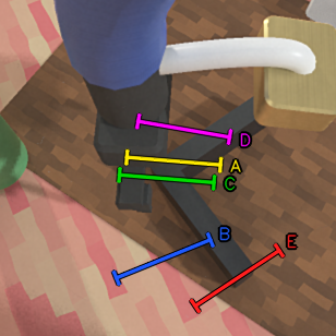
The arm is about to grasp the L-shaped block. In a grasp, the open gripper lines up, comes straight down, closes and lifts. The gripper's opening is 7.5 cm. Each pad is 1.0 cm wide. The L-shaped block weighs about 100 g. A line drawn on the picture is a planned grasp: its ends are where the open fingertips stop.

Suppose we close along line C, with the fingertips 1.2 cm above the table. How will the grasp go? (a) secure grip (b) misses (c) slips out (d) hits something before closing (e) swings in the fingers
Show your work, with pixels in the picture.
Open fingertips: (119, 174) and (213, 182)
Way in: clear.
The fingers overlap it by 2.1 cm from their tips.
Width at the pads: 2.8 cm
Once gripped, the pads press on it about 20° from head-on.
Weight: about 100 g
Center of mass: (209, 183), 3.1 cm horizontally from the middle of where it's gripped
The pads can hold that.
Answer: a
